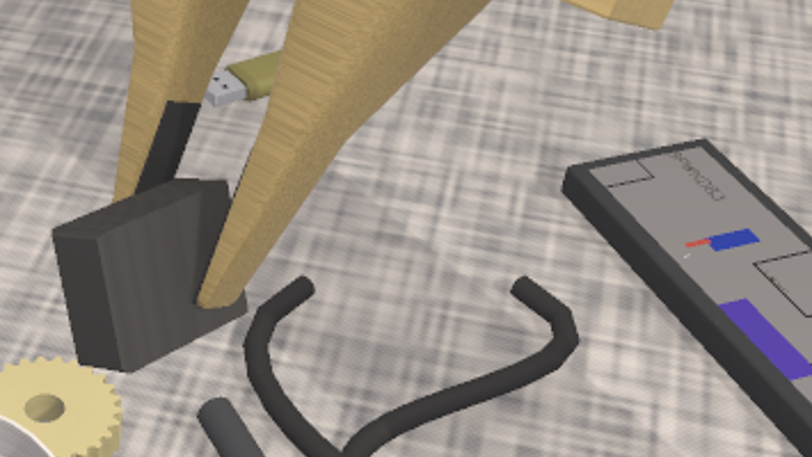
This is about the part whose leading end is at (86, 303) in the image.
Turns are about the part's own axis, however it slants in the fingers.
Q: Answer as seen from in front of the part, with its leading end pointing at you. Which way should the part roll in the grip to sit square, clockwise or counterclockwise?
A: clockwise

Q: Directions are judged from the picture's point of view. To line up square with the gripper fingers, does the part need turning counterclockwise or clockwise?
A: clockwise
